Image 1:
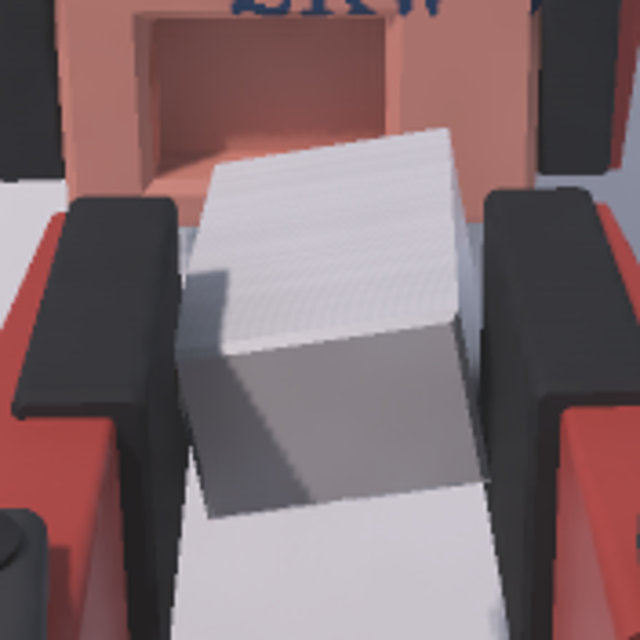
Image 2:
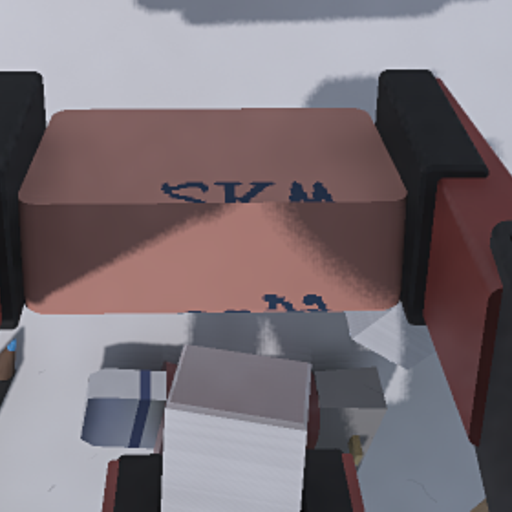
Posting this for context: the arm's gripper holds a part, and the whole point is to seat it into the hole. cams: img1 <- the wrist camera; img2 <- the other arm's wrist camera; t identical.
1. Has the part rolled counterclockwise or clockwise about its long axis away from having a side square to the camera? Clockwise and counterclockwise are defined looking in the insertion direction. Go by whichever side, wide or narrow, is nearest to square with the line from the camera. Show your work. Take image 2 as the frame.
Across its tip, its midline runs from (179,371) to (305,391)
Square to the camera, that would run from (178,375) to (305,387)
So it's rolled about 5° counterclockwise
Final answer: counterclockwise

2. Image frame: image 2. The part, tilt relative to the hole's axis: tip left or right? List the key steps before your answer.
Tip at (241,381)
20 mm back along its center line: (234,493)
If it were straight, that would be at (240,492)
The difference has a component of 5.8 px left
At about 6.49 px/mm, that's 5.8 / 6.49 = 0.9 mm
Its rear end leans asin(0.9 / 20) = 3° that way, so its tip points right
Final answer: right

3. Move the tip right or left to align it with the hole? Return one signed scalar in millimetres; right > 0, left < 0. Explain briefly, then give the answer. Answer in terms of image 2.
Tip at (241,381), hole at (190,254)
Gap along the axis ≈ 21.9 mm
Pushed straight in, it lands at (243,250)
Its miss has a component of 52.4 px right
Scale that way ≈ 7.05 px/mm
Offset = 52.4 / 7.05 = 7.4 mm
Final answer: -7.4

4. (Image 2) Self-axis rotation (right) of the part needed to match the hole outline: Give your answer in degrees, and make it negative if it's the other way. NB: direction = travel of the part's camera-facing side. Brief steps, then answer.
Across its tip, its midline runs from (179,371) to (305,391)
Matched to the hole, that would run from (177,379) to (305,383)
So it's rolled about 10° left
Final answer: 10

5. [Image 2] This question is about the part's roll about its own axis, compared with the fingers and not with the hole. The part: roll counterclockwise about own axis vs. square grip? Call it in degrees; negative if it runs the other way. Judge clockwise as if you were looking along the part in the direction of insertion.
10
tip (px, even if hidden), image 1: (346,214)
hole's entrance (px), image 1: (268,104)
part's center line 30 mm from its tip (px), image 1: (330,414)
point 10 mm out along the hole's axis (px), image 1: (265,147)
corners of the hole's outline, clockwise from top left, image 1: (145,23), (388,21), (388,181), (153,184)
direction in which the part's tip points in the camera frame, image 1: [0.04, -0.30, 0.95]
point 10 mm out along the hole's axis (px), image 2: (191,316)
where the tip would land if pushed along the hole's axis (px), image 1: (343,111)

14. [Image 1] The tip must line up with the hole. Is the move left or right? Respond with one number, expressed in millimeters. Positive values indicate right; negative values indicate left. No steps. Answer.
-7.5

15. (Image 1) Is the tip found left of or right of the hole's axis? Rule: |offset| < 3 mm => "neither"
right
